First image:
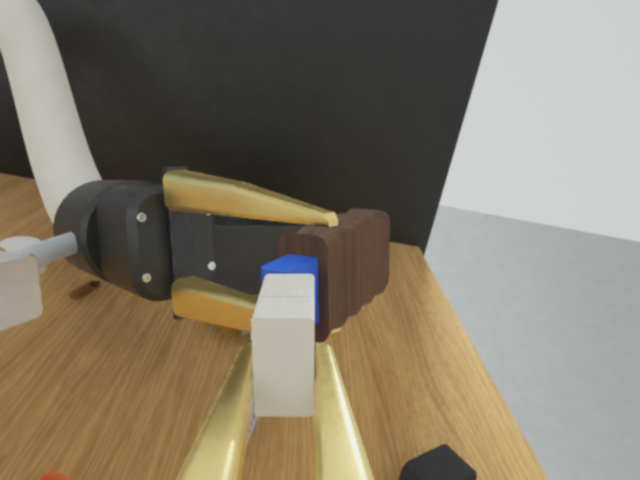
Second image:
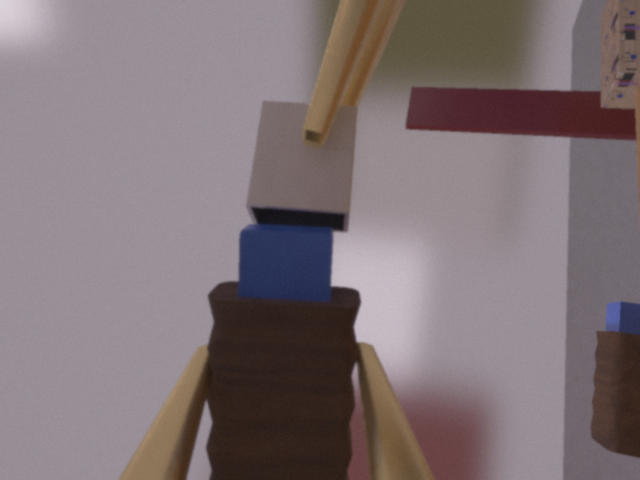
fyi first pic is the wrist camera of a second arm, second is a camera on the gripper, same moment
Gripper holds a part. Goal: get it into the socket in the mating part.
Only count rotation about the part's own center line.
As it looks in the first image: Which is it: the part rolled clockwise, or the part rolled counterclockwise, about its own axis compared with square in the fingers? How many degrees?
2.5° clockwise
